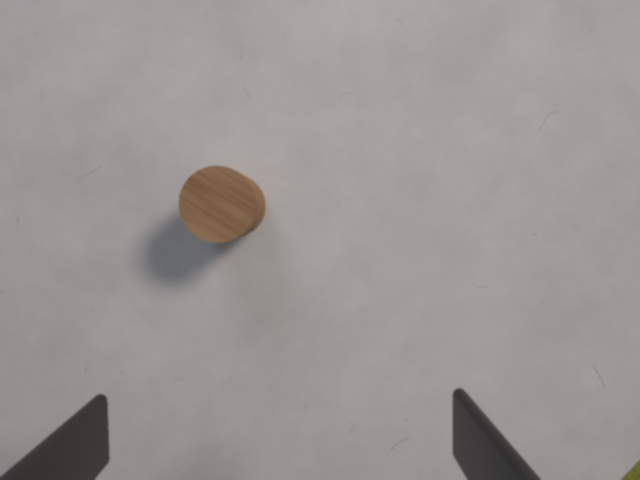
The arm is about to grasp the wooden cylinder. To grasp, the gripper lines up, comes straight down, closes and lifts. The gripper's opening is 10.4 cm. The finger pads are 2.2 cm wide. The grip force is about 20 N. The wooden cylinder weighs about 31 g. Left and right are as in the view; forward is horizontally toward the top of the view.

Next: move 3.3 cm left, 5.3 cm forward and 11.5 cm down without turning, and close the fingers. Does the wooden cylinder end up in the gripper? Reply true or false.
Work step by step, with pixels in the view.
Open fingertips: (135, 235) and (329, 233)
Their height above the table: 2.1 cm
Way in: clear.
The fingers overlap it by 2.9 cm from their tips.
Width at the pads: 3.3 cm
Once gripped, the pads press on it about 25° from head-on.
Weight: about 31 g
Center of mass: (226, 205), 1.3 cm horizontally from the middle of where it's gripped
The pads can hold that.
Answer: true
